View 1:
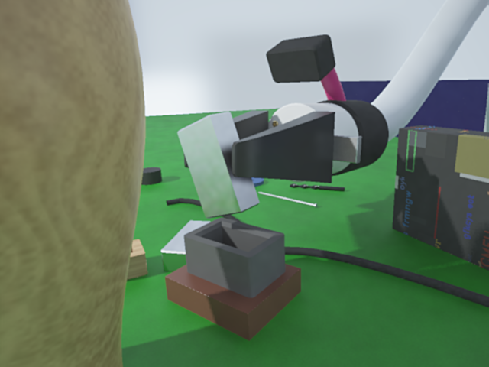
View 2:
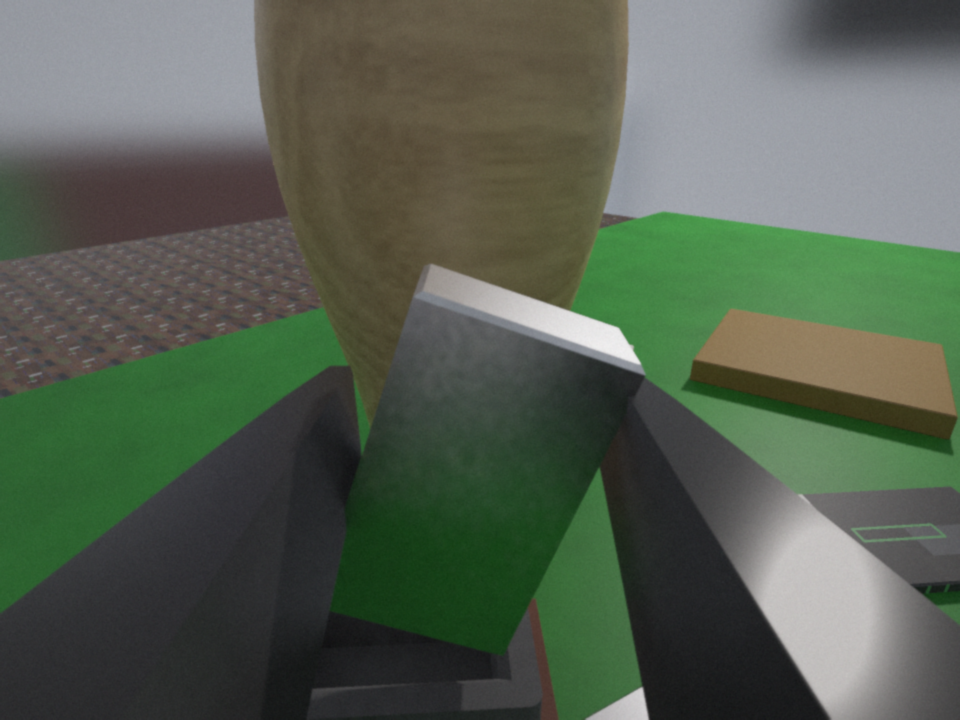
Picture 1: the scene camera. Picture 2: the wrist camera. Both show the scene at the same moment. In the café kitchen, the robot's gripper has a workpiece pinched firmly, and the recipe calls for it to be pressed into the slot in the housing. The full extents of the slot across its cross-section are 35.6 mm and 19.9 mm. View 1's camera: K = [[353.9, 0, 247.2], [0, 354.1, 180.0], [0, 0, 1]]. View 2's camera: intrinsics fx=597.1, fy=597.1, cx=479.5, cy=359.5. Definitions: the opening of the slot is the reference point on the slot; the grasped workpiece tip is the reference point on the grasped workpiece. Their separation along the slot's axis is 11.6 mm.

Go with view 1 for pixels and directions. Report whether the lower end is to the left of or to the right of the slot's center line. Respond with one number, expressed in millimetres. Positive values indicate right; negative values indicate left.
0.2

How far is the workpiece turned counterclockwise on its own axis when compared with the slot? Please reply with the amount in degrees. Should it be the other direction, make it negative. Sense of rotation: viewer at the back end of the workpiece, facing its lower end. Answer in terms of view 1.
-4

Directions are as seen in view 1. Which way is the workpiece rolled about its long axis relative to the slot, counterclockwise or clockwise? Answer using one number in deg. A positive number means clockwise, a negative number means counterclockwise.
4

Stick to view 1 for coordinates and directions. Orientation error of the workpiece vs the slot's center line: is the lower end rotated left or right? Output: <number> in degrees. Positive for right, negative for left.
14

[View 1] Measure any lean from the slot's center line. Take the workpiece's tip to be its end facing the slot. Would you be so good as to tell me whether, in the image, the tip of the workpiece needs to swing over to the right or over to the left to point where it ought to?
It needs to swing 14° over to the left.

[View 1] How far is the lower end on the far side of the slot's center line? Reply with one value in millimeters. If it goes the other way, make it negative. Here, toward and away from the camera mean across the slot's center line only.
5.8

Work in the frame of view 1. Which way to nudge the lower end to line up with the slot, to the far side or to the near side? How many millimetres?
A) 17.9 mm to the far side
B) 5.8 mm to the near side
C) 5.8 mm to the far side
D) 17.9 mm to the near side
B

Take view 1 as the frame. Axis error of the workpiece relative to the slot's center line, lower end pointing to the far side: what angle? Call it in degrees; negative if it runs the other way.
-13

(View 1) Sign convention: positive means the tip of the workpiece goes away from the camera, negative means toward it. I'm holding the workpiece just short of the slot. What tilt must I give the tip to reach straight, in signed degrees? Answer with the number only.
13
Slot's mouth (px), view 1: [233, 234]
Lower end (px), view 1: [232, 211]
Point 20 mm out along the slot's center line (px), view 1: [231, 201]
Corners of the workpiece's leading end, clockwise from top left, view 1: [208, 218], [224, 211], [257, 204], [241, 212]
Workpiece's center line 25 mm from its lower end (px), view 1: [218, 170]
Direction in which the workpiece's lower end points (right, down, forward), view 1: [0.31, 0.95, 0.06]
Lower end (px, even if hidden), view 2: [413, 598]
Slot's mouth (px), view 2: [397, 627]
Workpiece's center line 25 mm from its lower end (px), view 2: [461, 481]
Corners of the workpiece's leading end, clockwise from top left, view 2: [338, 547], [494, 590], [496, 653], [318, 607]
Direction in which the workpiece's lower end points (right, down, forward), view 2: [-0.33, 0.87, 0.37]
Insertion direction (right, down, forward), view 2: [0.00, 0.91, 0.41]
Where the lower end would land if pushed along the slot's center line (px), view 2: [416, 647]
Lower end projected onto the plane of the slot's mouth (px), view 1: [233, 230]

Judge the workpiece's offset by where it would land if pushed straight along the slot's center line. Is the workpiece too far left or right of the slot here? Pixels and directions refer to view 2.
right

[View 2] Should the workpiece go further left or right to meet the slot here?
left

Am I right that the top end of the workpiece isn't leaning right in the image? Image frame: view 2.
No

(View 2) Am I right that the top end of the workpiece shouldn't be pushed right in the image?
Yes
